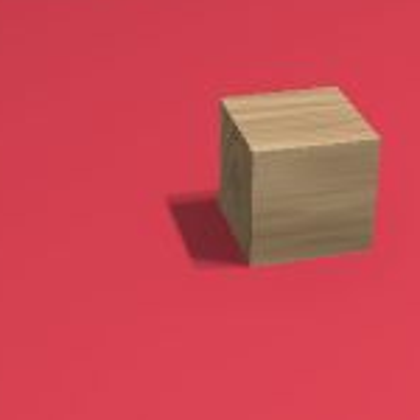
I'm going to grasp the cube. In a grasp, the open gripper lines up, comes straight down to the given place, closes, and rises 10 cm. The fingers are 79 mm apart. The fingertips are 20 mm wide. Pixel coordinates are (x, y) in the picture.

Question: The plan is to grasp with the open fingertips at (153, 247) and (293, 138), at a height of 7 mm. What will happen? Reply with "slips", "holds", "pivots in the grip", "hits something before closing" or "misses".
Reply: slips
